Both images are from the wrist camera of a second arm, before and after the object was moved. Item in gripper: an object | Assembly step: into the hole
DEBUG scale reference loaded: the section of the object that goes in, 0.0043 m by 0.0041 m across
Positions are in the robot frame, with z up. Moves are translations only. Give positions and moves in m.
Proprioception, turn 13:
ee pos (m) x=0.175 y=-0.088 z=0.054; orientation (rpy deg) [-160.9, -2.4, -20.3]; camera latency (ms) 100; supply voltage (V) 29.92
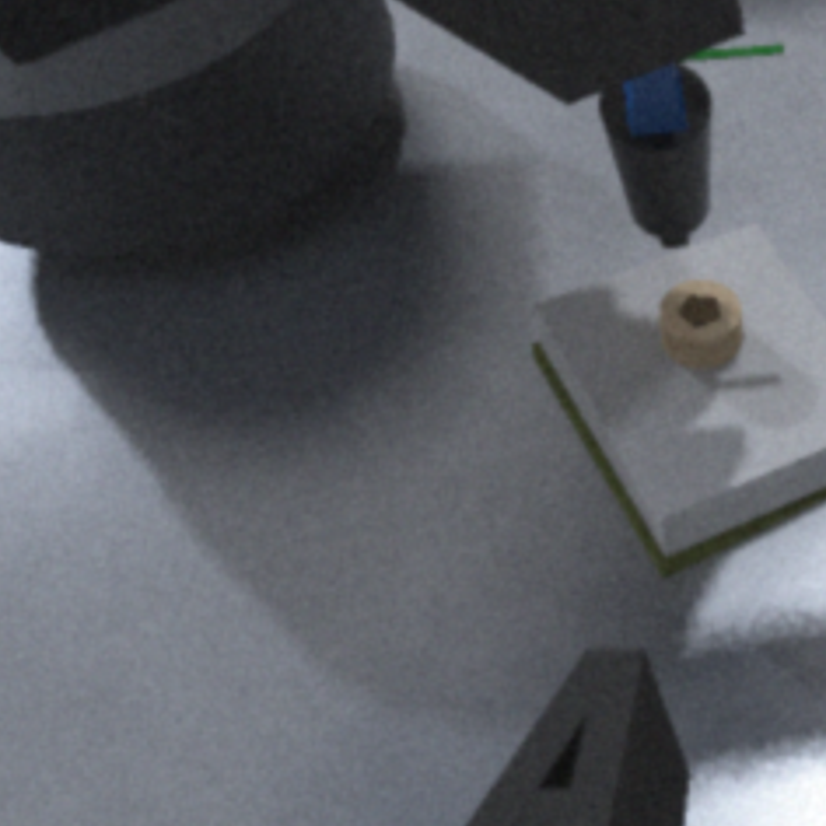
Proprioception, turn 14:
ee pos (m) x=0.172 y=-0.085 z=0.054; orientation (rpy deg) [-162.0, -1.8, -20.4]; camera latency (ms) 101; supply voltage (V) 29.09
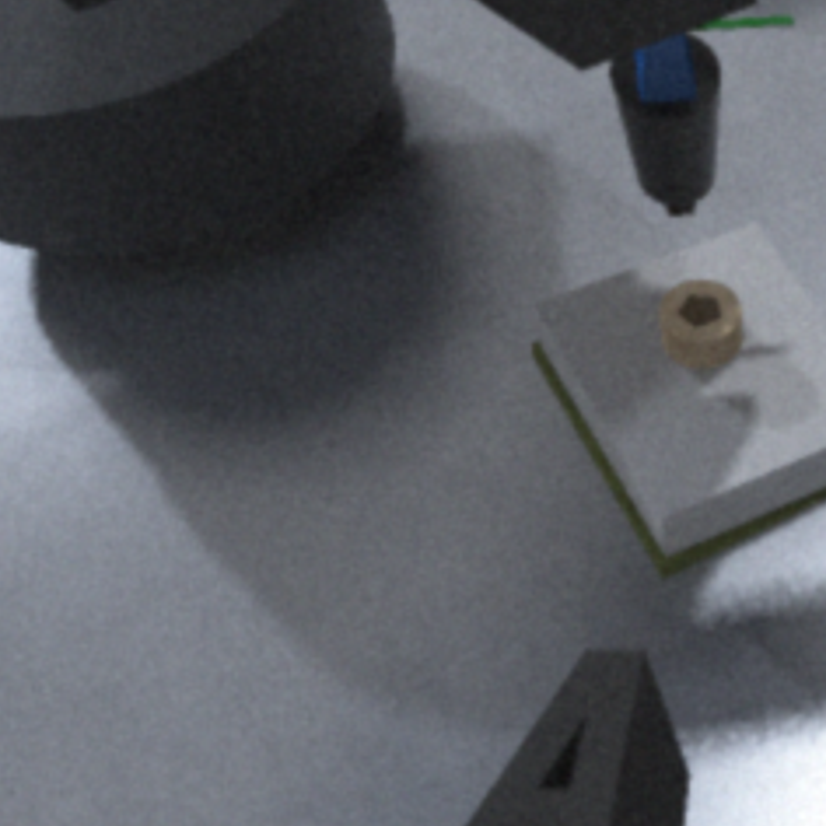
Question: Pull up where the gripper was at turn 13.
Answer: x=0.175 y=-0.088 z=0.054
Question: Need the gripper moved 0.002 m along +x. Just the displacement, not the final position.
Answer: x=0.002 y=0.000 z=0.000
